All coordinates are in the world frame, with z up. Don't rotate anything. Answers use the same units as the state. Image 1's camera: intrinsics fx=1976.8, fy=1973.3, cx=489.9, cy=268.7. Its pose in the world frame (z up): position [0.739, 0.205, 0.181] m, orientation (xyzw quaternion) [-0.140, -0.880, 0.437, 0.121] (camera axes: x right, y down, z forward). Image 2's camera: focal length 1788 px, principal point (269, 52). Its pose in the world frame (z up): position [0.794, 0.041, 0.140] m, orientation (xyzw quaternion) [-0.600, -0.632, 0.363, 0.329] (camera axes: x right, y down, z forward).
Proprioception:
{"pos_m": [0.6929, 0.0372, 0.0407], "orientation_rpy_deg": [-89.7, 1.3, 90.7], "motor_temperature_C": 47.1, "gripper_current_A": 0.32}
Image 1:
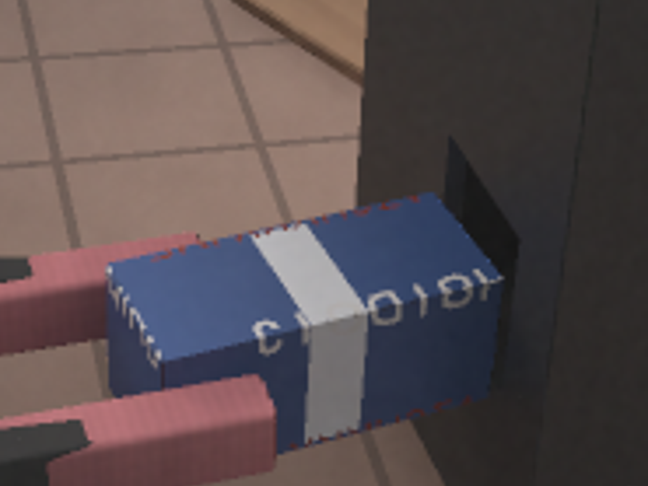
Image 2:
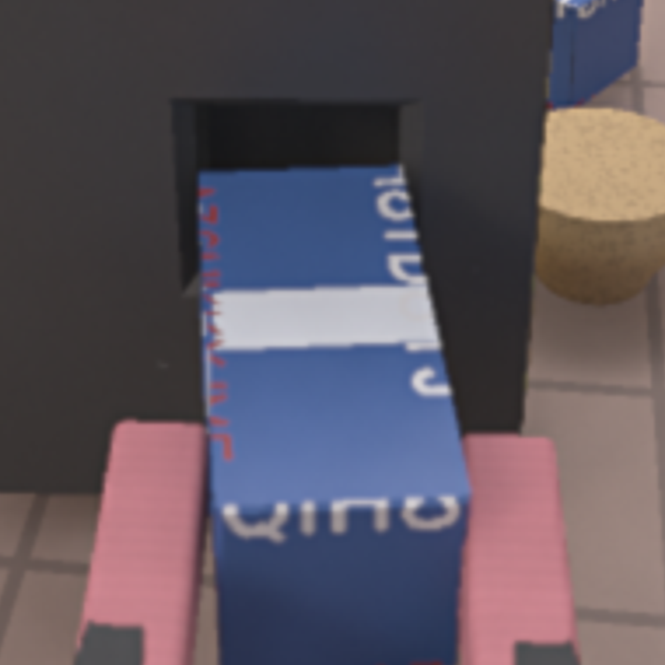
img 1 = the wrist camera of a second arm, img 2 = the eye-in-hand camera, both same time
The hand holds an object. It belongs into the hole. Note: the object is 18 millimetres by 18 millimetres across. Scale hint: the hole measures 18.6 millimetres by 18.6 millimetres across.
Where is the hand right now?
[0.6929, 0.0372, 0.0407]
